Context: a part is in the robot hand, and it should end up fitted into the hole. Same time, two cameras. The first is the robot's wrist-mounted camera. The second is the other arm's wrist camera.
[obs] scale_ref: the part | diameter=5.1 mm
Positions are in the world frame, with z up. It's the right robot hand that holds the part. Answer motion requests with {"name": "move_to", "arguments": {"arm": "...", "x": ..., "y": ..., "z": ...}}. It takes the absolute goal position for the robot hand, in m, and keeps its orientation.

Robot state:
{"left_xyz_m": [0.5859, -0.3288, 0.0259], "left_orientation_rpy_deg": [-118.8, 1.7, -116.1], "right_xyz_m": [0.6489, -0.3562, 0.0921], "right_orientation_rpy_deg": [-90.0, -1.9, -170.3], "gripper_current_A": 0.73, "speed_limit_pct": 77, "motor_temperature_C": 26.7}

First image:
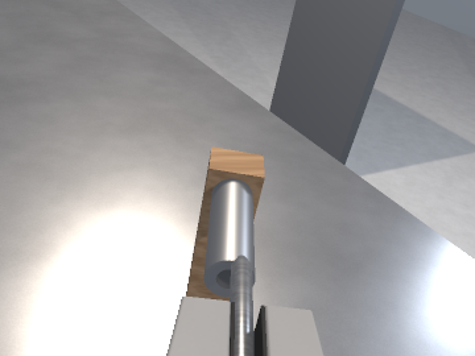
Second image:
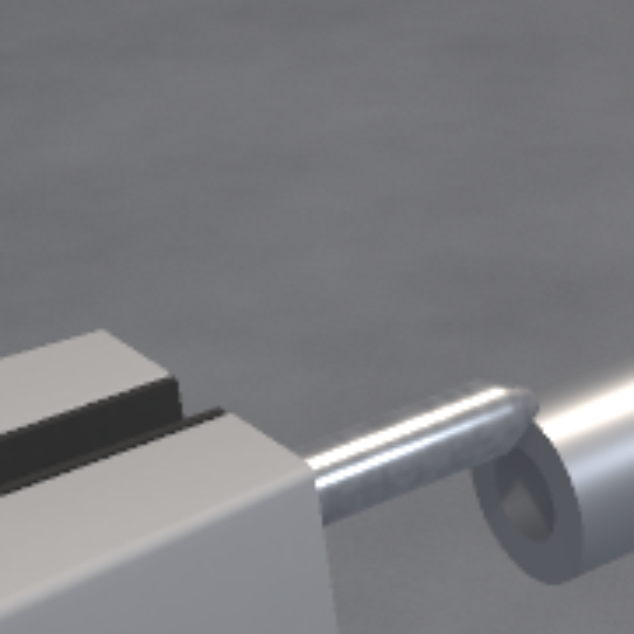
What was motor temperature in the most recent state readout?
26.7 C
